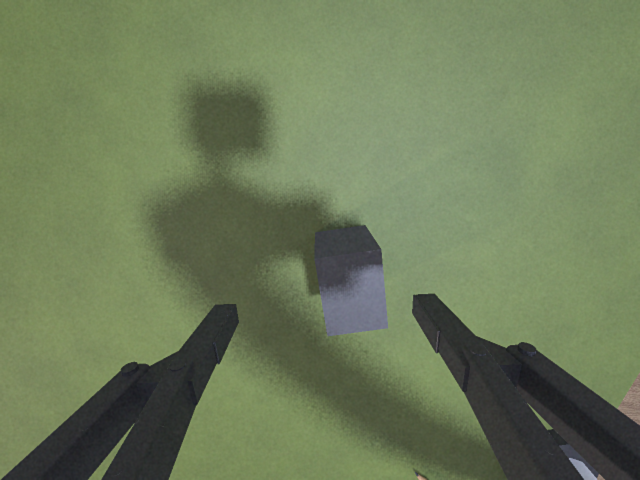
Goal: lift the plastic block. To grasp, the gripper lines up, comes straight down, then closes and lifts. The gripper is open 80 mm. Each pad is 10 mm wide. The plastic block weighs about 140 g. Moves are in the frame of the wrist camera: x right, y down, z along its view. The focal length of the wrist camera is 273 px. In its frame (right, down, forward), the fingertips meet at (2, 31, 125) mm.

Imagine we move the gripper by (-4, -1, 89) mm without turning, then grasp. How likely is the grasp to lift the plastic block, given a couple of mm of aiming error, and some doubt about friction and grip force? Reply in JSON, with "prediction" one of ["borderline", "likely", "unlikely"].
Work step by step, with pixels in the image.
Open fingertips: (267, 280) and (369, 275)
Their height above the table: 27 mm
Way in: a finger hits the plastic block at (379, 289).
Answer: {"prediction": "unlikely"}
